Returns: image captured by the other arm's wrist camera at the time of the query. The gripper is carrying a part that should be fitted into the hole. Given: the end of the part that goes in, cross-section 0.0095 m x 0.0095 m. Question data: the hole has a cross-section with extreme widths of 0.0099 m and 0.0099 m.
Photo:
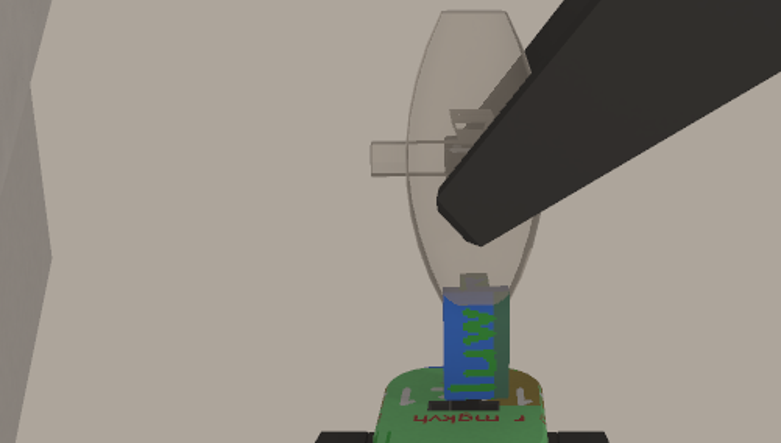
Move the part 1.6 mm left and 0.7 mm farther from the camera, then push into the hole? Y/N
No. Roll the part 4° clockwise, as seen from its rear end. Then make that move, and slide it straight in.
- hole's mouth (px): (464, 396)
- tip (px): (475, 387)
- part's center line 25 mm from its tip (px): (474, 225)
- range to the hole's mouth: 17.4 cm
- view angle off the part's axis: 68°
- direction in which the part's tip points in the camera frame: [0.00, 0.98, 0.19]
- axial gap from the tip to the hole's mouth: 1.7 mm
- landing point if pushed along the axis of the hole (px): (475, 398)
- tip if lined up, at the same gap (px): (464, 386)
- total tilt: 0°
